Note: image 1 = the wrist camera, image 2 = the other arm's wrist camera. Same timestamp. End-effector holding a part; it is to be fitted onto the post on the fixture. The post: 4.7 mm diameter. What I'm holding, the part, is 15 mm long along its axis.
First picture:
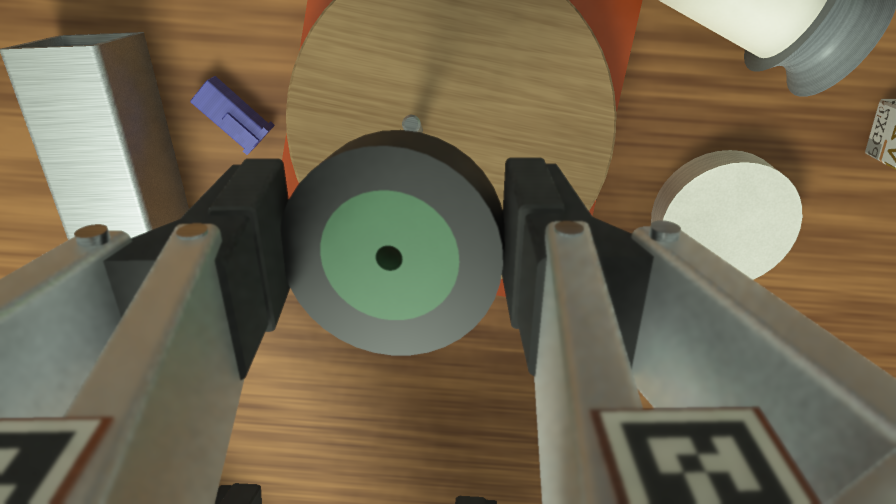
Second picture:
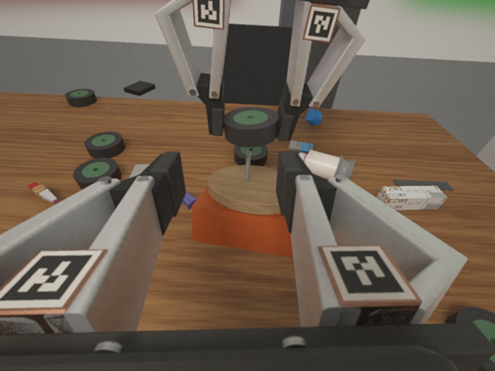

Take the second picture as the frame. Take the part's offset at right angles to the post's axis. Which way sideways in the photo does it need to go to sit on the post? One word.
left
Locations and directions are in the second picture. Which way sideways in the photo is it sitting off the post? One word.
right
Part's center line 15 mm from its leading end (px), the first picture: (389,257)
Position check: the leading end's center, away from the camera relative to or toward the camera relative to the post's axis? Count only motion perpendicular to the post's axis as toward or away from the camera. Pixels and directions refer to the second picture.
Toward
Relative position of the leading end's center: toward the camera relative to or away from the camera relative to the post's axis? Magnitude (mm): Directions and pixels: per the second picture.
Toward, 24.5 mm
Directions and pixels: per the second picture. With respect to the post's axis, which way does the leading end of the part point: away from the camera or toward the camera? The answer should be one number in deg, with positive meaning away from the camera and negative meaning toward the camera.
15
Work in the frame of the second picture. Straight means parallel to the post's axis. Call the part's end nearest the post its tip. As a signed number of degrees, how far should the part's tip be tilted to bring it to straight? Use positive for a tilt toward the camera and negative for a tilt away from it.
+15°
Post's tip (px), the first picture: (411,123)
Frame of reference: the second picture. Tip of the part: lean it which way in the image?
Left
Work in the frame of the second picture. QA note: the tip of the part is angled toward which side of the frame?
Right
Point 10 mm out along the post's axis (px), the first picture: (409,121)
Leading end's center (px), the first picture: (403,230)
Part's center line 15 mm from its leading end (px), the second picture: (250,117)
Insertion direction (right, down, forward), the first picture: [-0.03, -0.14, 0.99]
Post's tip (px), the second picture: (249,151)
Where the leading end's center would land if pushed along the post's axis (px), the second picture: (249,159)
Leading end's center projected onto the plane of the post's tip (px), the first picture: (407,221)
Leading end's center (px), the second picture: (251,134)
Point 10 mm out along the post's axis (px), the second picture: (249,141)
